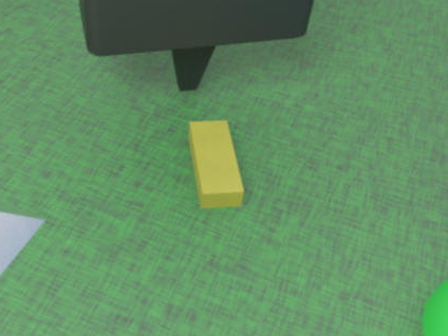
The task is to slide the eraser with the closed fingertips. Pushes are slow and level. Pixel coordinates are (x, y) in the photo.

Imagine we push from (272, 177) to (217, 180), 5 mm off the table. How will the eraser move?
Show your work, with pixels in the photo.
In the photo, it goes mostly left.
The center of mass is at (214, 162).
The push's line passes below the center of mass.
Pushing left, below the center of mass, turns it clockwise.
Answer: It slides, and turns clockwise by about 30° (seen from above).
